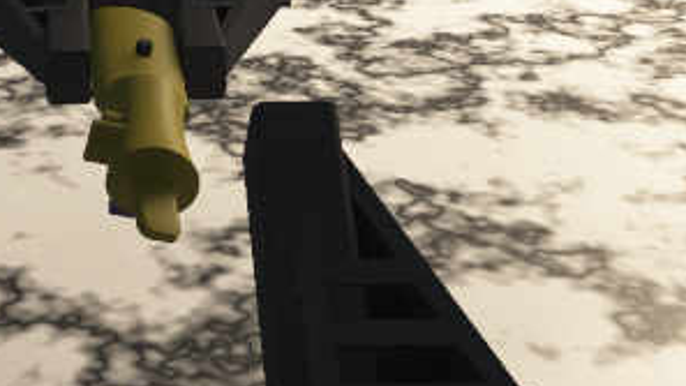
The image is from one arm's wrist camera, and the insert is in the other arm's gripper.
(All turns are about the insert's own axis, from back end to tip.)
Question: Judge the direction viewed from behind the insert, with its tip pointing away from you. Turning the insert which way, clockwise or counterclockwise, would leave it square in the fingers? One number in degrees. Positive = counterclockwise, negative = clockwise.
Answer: -15
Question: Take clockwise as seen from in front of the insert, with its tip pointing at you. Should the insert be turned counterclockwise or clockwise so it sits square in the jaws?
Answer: counterclockwise
